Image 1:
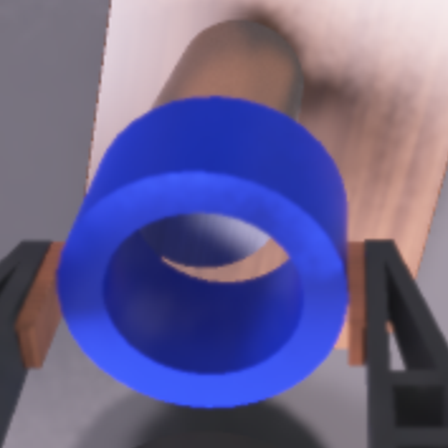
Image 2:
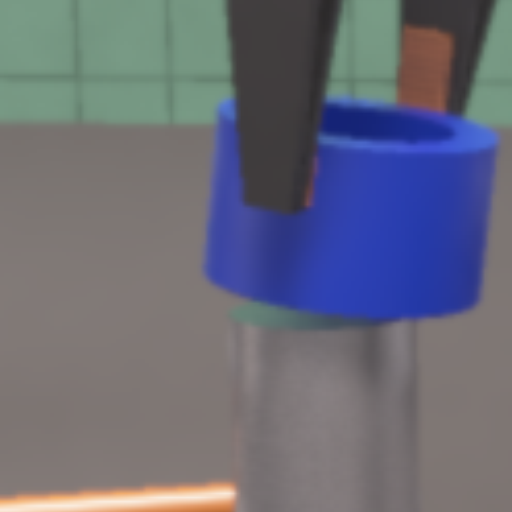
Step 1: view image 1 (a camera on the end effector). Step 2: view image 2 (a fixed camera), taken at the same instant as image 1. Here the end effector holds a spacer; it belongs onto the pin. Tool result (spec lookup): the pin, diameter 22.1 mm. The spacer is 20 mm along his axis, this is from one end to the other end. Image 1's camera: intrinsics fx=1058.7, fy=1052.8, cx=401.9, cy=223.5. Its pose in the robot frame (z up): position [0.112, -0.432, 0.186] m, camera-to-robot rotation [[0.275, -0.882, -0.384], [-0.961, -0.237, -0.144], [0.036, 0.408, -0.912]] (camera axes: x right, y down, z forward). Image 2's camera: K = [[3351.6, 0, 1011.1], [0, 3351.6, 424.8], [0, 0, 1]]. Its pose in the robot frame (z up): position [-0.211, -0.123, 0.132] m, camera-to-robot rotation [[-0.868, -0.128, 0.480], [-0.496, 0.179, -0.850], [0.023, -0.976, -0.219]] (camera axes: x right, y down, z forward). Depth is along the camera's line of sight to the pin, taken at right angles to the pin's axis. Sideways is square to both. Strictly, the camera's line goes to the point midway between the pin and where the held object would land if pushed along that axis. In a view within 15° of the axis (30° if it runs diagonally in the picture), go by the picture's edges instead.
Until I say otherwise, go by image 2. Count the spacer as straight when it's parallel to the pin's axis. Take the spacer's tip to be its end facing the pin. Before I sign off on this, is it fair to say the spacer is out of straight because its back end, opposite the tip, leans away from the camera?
No

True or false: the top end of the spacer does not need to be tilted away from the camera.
False

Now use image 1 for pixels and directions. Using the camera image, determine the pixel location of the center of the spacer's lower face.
[221, 209]

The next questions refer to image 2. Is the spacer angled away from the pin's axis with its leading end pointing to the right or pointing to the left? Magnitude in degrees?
7° left

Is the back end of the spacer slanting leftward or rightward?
It slants rightward.

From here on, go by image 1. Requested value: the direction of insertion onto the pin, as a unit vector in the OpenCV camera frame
[-0.04, -0.41, 0.91]

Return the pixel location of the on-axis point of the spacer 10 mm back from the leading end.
[213, 251]

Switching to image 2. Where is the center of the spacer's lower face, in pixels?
[343, 285]

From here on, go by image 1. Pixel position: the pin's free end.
[200, 193]

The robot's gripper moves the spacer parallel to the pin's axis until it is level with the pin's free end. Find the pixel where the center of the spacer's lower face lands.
[224, 201]

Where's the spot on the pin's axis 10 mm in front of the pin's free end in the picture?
[188, 224]

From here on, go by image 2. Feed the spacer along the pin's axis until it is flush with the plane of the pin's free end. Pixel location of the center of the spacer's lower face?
[343, 308]

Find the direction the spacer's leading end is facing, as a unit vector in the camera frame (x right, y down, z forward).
[-0.15, 0.96, 0.24]

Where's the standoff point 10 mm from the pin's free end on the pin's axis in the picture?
[321, 229]

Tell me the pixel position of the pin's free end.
[323, 312]

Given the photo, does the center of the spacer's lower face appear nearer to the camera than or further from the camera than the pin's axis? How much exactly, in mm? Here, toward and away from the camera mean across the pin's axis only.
2.3 mm further

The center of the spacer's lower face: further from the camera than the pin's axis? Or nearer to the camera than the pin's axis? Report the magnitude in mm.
2.3 mm further
